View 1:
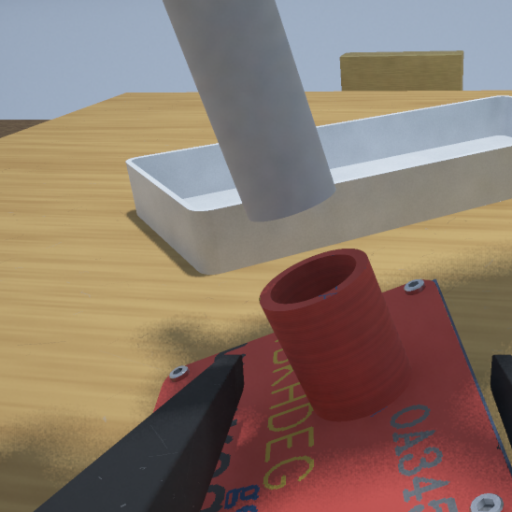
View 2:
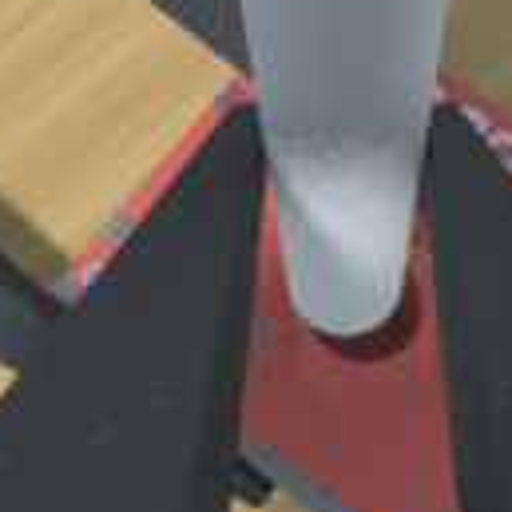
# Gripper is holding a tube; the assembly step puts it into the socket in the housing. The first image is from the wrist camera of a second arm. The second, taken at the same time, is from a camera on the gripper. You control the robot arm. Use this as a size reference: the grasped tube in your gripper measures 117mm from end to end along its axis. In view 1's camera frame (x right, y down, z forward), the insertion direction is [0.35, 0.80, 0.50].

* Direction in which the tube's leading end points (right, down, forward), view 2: [0.00, 0.36, 0.93]

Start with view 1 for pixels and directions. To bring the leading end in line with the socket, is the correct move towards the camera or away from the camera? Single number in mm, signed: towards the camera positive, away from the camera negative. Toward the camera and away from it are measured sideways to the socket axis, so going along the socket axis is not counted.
-3
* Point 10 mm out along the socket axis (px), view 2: [366, 287]
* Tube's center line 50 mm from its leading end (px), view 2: [344, 175]
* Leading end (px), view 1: [291, 202]
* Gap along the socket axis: 16 mm
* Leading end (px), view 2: [345, 278]
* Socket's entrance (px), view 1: [312, 278]
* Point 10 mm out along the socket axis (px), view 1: [293, 234]
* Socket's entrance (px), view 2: [365, 306]
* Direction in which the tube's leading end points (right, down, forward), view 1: [0.29, 0.84, 0.46]

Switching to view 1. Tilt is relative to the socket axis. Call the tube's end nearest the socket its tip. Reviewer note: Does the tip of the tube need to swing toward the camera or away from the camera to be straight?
The tip needs to swing 2.1° away from the camera.

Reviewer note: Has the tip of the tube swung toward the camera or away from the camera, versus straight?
The tip has swung 2.1° toward the camera.
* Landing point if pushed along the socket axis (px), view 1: [325, 278]
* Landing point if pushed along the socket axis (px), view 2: [345, 310]

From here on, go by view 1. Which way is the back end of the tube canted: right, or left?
It's canted right.

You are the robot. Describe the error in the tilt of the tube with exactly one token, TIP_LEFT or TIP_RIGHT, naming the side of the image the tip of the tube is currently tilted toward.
TIP_LEFT
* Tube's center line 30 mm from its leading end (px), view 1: [230, 32]
